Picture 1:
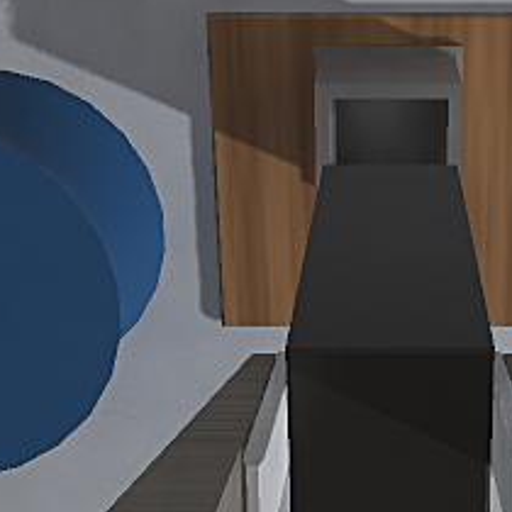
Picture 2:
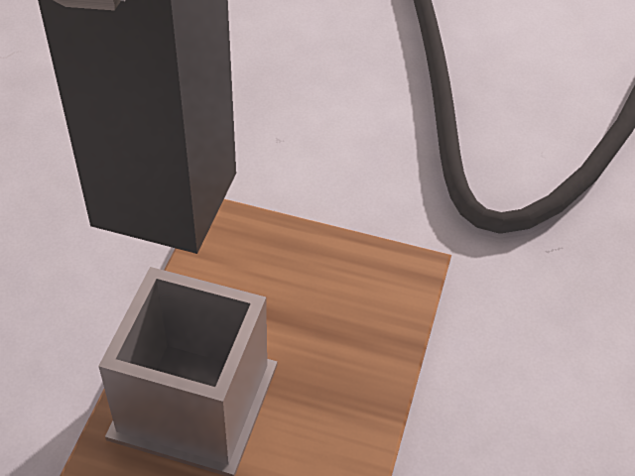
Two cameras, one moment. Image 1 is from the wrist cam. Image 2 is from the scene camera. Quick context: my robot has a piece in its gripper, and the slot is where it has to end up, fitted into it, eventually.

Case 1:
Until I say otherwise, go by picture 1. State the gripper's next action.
It's lined up and straight, so guide it straight in.
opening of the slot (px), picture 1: [388, 156]
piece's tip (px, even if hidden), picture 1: [390, 226]
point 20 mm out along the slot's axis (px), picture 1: [388, 186]
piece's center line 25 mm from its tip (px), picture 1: [390, 286]
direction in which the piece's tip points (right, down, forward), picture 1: [0.00, -0.31, 0.95]
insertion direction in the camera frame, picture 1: [0.00, -0.31, 0.95]
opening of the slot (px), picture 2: [184, 330]
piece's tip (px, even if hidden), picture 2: [165, 201]
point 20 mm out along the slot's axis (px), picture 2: [177, 276]
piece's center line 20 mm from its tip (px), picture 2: [155, 124]
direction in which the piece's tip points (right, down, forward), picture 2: [-0.02, 0.63, 0.78]
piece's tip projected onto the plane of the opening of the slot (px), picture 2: [182, 328]
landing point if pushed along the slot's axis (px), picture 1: [390, 153]
